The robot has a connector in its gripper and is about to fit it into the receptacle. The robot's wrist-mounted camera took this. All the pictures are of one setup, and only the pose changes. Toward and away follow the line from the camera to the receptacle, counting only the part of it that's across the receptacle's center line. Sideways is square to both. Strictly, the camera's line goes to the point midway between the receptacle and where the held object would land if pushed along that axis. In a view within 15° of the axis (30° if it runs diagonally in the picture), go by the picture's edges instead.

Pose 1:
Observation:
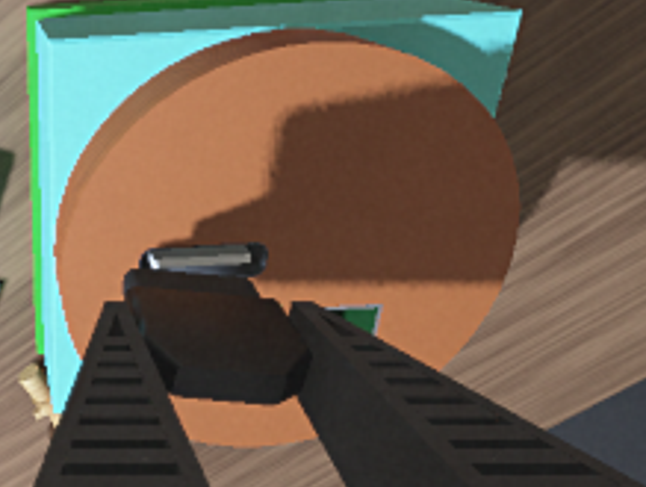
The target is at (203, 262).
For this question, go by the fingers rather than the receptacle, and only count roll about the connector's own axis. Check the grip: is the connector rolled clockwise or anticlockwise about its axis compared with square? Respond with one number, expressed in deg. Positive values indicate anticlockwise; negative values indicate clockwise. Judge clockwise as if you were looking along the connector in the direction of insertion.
-4.1
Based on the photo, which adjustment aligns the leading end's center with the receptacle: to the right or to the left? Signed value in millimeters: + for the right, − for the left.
5.8
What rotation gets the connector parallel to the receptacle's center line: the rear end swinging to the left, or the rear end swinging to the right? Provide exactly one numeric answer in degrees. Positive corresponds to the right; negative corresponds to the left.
2.9
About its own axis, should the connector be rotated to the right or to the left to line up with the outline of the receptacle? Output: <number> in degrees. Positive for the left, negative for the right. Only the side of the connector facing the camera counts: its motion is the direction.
7.5
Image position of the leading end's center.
(187, 287)
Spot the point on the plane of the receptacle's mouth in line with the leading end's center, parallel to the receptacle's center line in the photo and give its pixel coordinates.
(174, 264)

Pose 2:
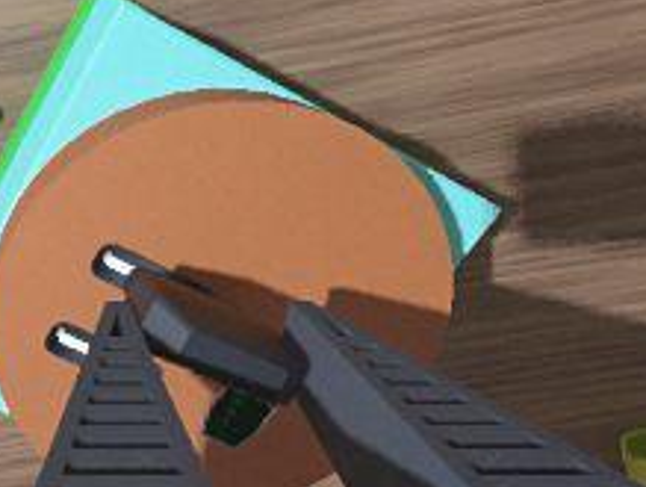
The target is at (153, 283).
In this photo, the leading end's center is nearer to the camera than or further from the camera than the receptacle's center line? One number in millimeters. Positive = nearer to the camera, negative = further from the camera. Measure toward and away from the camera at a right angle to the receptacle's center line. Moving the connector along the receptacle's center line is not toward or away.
-6.0
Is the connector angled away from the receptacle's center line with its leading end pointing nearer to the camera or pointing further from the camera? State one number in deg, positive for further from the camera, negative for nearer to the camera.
7.0
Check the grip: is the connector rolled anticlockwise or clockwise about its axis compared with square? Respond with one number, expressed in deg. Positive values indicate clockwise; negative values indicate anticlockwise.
23.1
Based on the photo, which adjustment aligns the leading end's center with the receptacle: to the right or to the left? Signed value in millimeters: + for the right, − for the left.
-3.8
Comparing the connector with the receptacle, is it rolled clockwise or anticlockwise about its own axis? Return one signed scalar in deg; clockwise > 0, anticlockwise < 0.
-3.7
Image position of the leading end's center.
(183, 302)
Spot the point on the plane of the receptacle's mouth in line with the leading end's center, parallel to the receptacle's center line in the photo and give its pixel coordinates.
(180, 296)

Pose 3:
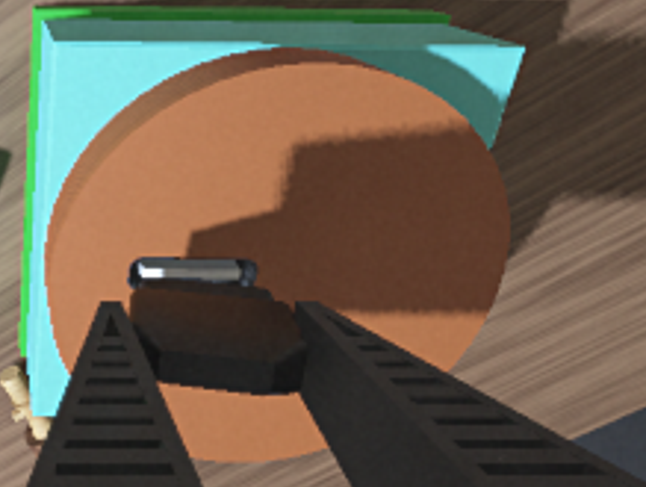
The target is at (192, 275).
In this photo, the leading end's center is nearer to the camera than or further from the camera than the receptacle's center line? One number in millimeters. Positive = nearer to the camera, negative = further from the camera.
-0.3
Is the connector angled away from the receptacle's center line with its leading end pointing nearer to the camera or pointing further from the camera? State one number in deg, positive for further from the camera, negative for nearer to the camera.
13.0
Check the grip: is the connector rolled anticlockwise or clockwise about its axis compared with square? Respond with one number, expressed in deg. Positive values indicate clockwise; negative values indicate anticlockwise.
1.0
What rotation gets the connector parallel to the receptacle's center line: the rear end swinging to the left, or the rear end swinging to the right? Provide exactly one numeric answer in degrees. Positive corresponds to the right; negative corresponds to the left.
7.0
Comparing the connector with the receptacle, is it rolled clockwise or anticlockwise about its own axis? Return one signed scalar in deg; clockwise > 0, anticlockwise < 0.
-0.5
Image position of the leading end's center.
(203, 297)
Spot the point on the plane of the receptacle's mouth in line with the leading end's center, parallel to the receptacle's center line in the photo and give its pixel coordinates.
(192, 276)

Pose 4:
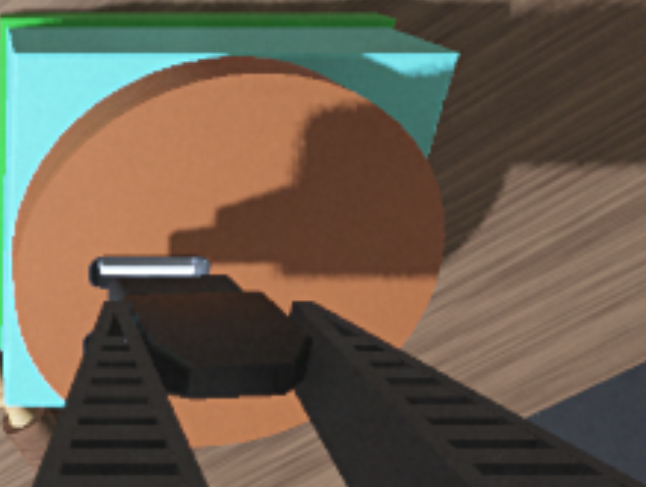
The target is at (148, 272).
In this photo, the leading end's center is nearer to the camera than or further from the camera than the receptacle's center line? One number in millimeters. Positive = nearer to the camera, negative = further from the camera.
4.8
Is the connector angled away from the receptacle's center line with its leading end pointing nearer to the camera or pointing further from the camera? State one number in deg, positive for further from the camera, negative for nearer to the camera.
0.9
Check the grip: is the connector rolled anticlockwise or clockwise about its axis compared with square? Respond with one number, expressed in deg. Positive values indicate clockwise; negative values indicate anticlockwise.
0.9
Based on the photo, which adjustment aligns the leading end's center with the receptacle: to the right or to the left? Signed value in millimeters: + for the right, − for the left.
-2.6
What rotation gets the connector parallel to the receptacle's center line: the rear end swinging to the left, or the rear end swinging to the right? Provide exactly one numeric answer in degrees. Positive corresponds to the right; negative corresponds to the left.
-7.0
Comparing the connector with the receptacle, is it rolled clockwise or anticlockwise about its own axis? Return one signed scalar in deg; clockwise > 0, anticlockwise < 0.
1.1
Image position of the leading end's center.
(169, 291)
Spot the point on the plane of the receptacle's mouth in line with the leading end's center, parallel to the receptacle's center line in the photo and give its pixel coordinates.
(151, 252)

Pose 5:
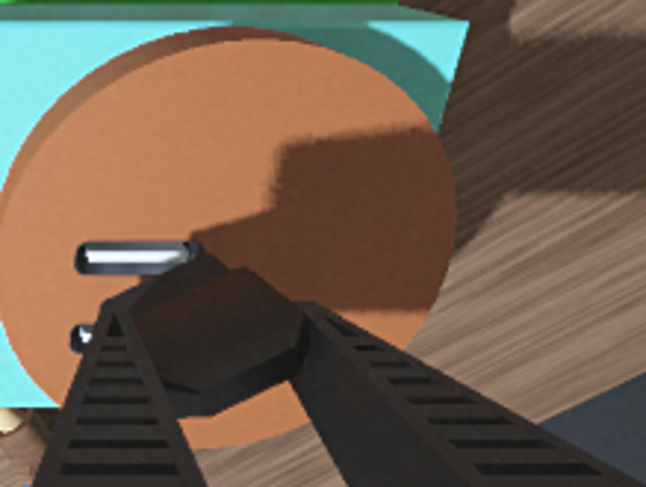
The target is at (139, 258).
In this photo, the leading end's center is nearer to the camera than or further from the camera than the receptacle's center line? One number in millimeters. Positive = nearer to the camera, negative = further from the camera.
-3.6
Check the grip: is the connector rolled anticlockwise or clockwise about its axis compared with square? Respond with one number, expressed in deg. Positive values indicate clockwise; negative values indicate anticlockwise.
-21.5
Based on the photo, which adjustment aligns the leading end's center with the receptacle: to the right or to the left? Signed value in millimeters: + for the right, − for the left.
-0.9
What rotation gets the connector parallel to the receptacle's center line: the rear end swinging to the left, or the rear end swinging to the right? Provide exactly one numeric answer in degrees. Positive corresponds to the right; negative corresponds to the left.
-12.1
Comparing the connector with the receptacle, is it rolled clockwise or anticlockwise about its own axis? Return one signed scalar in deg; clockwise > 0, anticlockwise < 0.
-21.4
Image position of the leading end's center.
(157, 289)
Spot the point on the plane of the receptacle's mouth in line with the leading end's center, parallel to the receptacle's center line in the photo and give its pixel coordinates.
(148, 269)

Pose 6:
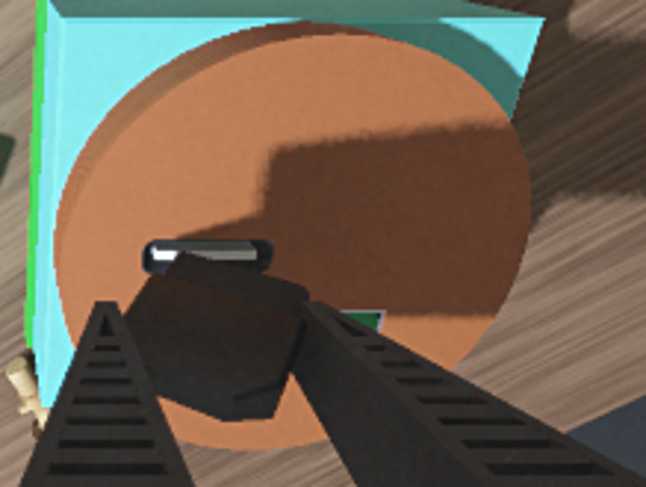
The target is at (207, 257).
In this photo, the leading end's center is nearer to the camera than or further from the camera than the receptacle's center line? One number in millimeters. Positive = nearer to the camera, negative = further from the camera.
-2.6
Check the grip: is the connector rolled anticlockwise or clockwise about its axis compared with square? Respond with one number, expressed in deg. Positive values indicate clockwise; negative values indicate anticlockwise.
-3.8
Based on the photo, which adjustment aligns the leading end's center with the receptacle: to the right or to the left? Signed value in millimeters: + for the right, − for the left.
-2.8
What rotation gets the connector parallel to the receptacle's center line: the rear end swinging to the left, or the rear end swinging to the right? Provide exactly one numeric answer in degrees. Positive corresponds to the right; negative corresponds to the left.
32.8
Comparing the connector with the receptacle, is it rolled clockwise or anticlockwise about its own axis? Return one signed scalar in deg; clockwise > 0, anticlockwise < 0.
0.0
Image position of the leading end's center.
(238, 280)
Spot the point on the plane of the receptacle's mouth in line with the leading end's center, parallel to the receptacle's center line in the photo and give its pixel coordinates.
(223, 258)

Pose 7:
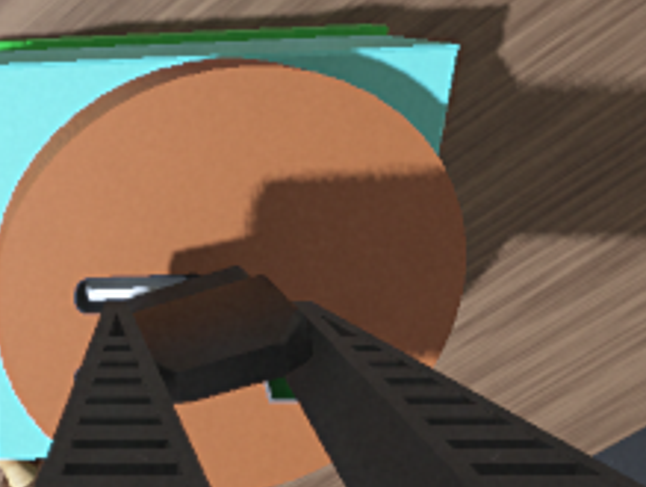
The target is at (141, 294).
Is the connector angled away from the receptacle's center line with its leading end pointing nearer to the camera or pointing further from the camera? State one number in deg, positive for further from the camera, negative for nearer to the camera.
2.8
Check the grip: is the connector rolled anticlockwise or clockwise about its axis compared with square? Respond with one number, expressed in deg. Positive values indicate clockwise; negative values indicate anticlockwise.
-19.5
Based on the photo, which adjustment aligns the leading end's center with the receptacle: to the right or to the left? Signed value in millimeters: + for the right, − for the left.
-7.7
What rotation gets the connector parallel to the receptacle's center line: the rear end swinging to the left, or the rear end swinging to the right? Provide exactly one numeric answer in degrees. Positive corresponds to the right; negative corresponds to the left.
0.4
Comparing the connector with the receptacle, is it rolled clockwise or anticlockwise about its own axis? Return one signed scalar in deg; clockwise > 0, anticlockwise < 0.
-17.1
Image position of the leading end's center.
(183, 297)
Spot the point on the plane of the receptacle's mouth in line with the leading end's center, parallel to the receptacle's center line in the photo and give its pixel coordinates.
(180, 293)

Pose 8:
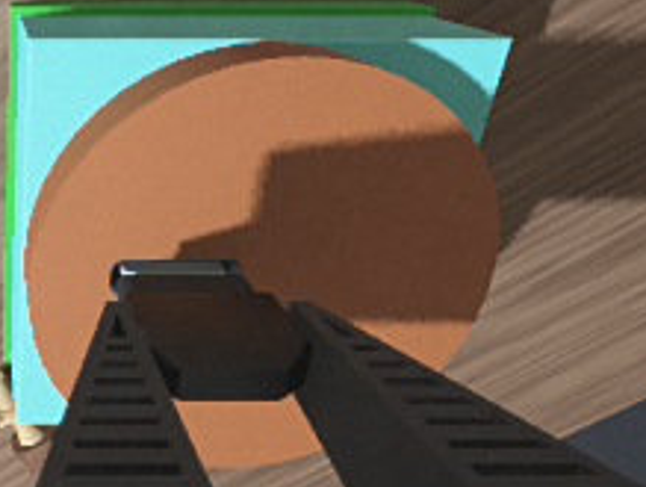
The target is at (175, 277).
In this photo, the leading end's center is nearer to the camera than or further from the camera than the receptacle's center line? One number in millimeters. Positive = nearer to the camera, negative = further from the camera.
0.0
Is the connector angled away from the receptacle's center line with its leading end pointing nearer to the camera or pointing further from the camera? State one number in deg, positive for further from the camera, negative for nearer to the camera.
0.0
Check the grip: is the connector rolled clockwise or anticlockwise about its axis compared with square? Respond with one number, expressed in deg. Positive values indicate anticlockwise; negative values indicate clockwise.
0.0
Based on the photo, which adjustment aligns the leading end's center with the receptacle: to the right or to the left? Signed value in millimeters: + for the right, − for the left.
0.0
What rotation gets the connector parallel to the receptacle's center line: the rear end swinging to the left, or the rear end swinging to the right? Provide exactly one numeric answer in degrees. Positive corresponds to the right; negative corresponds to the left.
0.0
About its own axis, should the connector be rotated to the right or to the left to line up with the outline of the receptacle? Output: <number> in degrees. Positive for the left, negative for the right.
0.0
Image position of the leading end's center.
(180, 287)
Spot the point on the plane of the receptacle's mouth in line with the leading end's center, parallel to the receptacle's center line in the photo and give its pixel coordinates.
(175, 277)
